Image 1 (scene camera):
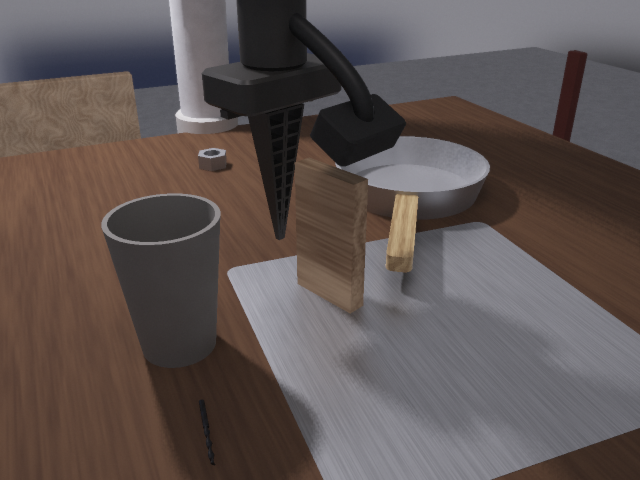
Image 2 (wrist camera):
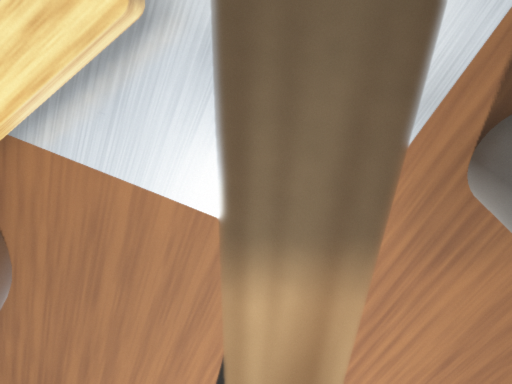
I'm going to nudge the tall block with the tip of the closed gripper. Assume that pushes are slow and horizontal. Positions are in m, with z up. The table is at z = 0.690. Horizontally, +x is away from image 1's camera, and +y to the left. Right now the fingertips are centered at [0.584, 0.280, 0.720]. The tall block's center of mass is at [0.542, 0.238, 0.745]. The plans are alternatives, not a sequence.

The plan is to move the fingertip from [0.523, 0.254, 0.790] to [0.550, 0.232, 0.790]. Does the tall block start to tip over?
Yes.

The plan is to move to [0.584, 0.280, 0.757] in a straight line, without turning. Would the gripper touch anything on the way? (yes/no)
no

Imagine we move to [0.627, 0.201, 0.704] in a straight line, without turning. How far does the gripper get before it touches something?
All the way

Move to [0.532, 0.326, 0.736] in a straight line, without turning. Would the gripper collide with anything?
No
